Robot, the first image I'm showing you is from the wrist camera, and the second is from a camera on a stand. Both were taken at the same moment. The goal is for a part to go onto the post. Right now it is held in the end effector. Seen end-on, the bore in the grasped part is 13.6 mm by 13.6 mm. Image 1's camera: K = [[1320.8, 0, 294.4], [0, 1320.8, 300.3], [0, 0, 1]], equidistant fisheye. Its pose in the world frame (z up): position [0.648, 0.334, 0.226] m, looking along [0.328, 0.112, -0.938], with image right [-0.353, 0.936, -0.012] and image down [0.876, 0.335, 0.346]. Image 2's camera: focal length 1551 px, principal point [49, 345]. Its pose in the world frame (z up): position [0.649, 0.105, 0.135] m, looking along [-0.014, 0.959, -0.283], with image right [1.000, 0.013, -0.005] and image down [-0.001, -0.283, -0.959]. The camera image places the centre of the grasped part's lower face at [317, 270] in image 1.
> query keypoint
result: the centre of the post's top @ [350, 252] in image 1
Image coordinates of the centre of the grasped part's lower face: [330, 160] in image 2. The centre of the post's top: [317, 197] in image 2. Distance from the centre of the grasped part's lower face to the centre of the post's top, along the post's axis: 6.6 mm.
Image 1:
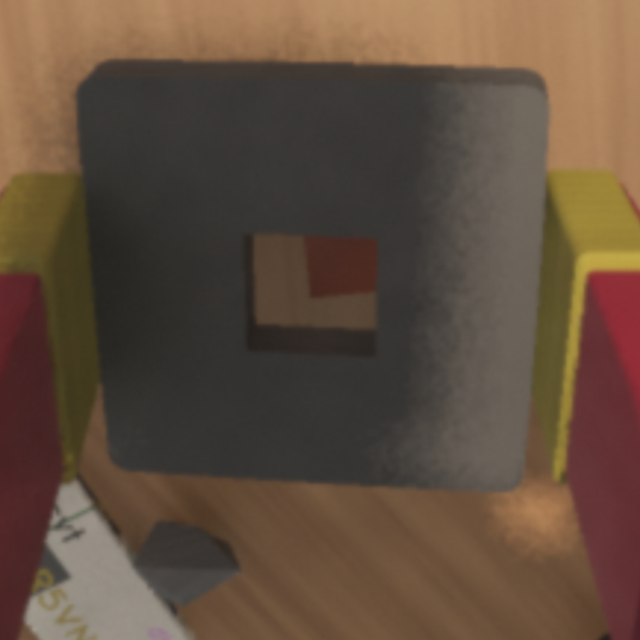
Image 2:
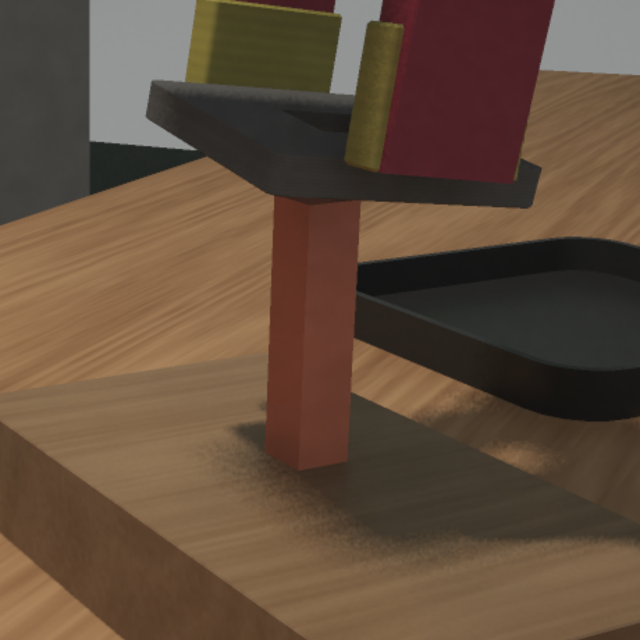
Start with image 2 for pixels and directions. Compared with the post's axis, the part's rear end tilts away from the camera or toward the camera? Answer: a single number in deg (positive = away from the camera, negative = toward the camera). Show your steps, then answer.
Leading end at [330, 160]
10 mm back along its center line: [343, 98]
If it were straight, that would be at [333, 97]
The difference has a component of 0.3 px toward the camera
At about 0.82 px/mm, that's 0.3 / 0.82 = 0.4 mm
Its rear end leans asin(0.4 / 10) = 2° that way, so its leading end points away from the camera
Final answer: -2

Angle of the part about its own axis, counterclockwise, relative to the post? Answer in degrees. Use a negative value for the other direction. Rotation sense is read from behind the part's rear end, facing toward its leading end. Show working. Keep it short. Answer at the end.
Across its leading end, its midline runs from [200, 152] to [451, 167]
Matched to the post, that would run from [207, 156] to [443, 163]
So it's rolled about 6° clockwise
Final answer: -6

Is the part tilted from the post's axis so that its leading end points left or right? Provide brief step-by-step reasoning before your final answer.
Leading end at [330, 160]
10 mm back along its center line: [343, 98]
If it were straight, that would be at [333, 97]
The difference has a component of 10.3 px right
At about 6.48 px/mm, that's 10.3 / 6.48 = 1.6 mm
Its rear end leans asin(1.6 / 10) = 9° that way, so its leading end points left
Final answer: Left

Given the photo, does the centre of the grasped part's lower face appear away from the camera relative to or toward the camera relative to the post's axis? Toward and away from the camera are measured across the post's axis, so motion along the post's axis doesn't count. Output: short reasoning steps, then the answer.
Image 2: leading end at [330, 160], post at [317, 197]
Image 1: leading end at [317, 270], post at [350, 252]
Let g be the gap along the axis, d the offset away from image 2's camera, and s the offset to the right in image 2
s ≈ 1.8 mm
In image 2 it looks 5.9 mm out along the axis: 0.98 g + 0.19 d = 5.9
In image 1 it looks -3.7 mm across the axis (right is positive): 0.81 d - 0.58 s = -3.7
Solving: g = 6.7 mm, d = -3.3 mm
Final answer: Toward
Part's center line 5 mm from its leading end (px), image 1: [311, 291]
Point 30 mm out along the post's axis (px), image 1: [359, 356]
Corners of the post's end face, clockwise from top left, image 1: [301, 214], [391, 205], [398, 289], [310, 298]
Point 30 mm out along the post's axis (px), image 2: [325, 8]
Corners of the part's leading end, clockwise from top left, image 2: [140, 115], [377, 131], [537, 209], [270, 196]
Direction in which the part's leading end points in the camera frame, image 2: [-0.14, 0.93, 0.35]
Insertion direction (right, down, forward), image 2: [0.01, 0.96, 0.28]
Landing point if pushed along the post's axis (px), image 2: [328, 201]
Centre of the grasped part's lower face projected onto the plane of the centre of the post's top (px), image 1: [316, 251]
